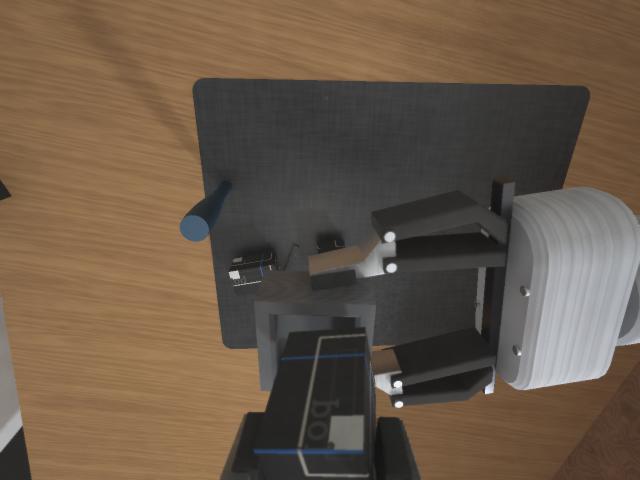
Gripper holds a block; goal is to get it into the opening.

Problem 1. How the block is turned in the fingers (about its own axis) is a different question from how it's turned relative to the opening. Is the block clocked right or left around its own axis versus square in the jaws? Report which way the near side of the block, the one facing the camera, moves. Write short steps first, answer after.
Across its tip, its midline runs from (298, 359) to (369, 356)
Square in the fingers, that would run from (297, 354) to (370, 362)
So it's rolled about 12° left
=> left
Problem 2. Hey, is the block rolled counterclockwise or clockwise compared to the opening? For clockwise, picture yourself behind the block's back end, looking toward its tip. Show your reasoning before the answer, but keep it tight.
Across its tip, its midline runs from (298, 359) to (369, 356)
Matched to the opening, that would run from (297, 354) to (370, 361)
So it's rolled about 12° counterclockwise
=> counterclockwise
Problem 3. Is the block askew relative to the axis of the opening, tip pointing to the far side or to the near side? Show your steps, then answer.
If it were straight, the block would be seen about 43° from end-on
It's seen about 45° from end-on
Its back end leans 45 - 43 = 2° to the far side, so its tip points to the near side
=> near side
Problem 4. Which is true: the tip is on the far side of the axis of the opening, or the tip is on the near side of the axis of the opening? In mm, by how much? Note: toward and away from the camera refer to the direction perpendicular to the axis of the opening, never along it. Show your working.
Tip at (333, 358), opening at (314, 351)
Gap along the axis ≈ 7.2 mm
Pushed straight in, it lands at (333, 346)
Its miss has a component of 5.2 px to the near side
Scale that way ≈ 1.74 px/mm
Offset = 5.2 / 1.74 = 3.0 mm
=> near side, 3.0 mm
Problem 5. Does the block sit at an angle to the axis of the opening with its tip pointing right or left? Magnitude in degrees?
right, 6°
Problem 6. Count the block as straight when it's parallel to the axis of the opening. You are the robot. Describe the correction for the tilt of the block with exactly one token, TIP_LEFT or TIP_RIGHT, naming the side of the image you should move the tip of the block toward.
TIP_LEFT
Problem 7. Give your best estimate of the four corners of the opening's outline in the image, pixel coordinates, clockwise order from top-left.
(273, 317), (356, 319), (351, 381), (276, 379)
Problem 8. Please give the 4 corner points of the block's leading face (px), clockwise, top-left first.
(290, 332), (364, 327), (374, 382), (306, 385)
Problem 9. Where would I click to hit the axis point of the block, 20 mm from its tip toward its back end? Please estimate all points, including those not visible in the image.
(328, 397)
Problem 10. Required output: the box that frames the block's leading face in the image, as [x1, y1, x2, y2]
[290, 327, 374, 385]
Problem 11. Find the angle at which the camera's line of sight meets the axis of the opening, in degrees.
42°
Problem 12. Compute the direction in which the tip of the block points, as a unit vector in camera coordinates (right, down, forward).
[0.13, -0.44, 0.89]
